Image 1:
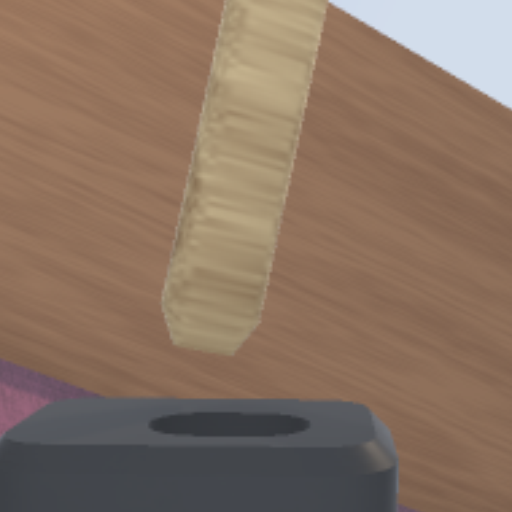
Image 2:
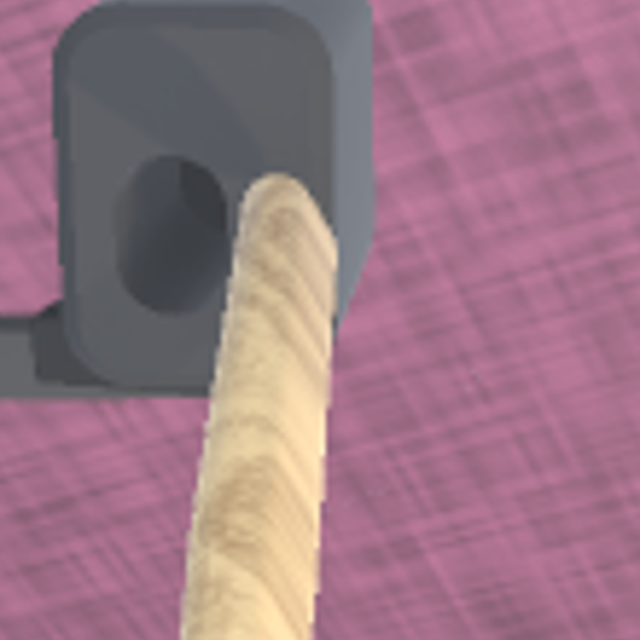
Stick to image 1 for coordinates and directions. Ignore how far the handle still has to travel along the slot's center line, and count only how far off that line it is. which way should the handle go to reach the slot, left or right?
right
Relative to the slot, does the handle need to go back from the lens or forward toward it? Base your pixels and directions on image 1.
Forward toward the lens, 12.7 mm.
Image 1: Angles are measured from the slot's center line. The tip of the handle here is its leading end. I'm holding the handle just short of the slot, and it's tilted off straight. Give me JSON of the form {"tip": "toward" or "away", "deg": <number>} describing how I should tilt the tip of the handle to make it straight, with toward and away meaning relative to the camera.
{"tip": "away", "deg": 3}
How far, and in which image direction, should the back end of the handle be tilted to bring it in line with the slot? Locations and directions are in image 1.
12° to the left
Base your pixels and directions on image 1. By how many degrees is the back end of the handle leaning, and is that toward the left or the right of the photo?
12°, toward the right.
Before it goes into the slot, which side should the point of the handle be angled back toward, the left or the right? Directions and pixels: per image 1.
It should be angled back toward the right.
